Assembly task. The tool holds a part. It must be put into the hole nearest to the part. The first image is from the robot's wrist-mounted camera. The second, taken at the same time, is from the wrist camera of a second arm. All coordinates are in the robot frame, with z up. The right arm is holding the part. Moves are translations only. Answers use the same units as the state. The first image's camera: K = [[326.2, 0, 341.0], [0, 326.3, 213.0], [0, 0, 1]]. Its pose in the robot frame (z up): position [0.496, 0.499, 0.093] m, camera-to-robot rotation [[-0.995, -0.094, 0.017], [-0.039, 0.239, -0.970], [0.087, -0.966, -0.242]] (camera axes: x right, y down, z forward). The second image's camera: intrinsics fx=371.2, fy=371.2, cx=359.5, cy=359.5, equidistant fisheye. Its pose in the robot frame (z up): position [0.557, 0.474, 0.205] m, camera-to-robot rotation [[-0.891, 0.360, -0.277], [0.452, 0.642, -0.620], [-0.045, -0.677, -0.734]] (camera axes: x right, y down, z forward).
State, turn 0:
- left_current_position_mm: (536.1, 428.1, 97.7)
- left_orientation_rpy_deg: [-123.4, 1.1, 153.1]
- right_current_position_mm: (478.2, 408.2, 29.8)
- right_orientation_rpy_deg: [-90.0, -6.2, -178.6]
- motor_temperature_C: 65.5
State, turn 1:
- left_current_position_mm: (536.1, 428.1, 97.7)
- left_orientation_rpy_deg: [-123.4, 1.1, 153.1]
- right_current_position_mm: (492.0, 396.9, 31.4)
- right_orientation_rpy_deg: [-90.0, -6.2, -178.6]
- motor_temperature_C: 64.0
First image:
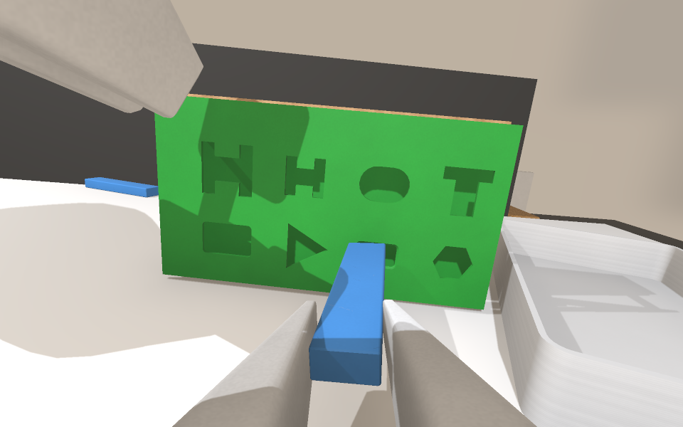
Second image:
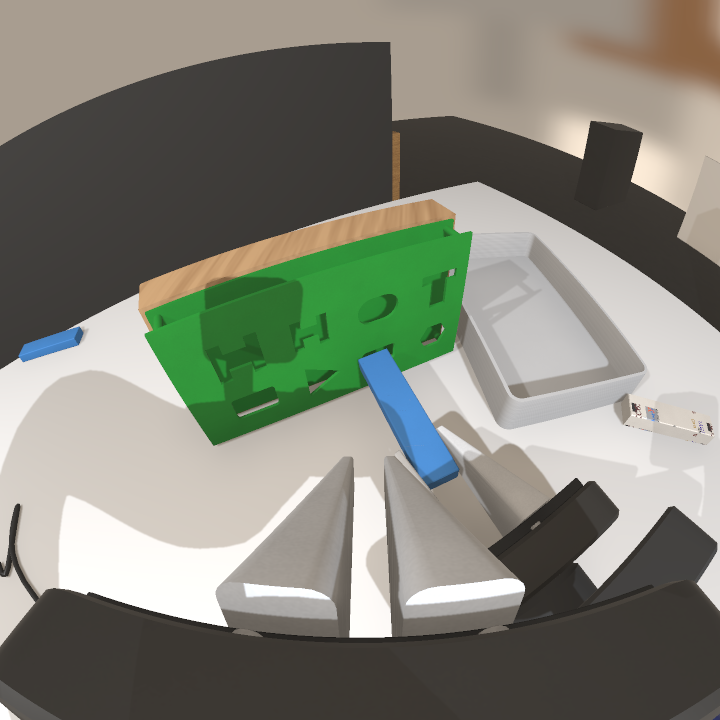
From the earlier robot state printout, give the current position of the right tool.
(492.0, 396.9, 31.4)
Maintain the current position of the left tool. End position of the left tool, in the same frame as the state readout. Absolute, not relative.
(536.1, 428.1, 97.7)
